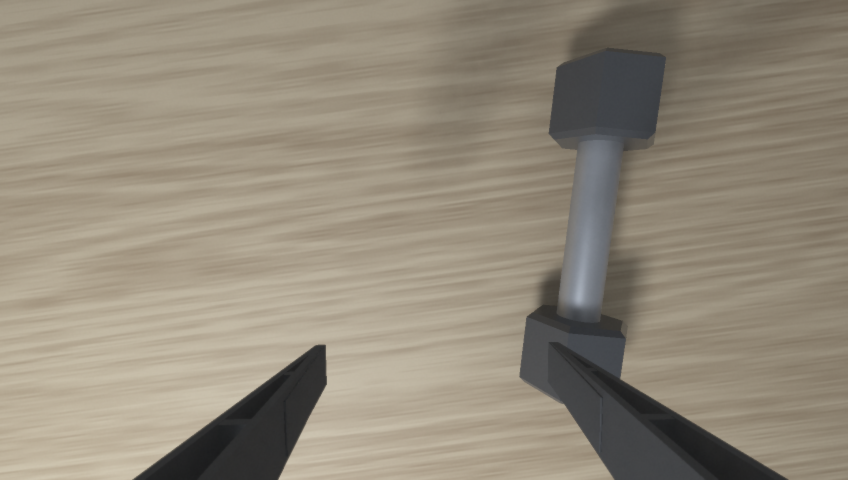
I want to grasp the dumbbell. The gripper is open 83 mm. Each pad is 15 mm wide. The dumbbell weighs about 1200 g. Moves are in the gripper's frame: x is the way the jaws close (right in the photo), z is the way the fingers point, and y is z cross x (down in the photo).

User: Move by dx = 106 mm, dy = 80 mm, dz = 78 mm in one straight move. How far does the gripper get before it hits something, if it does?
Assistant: All the way

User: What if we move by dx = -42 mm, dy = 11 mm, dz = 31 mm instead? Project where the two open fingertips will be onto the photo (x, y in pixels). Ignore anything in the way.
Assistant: (251, 361) and (432, 359)

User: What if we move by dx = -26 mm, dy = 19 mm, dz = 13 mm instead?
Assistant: (272, 397) and (474, 395)
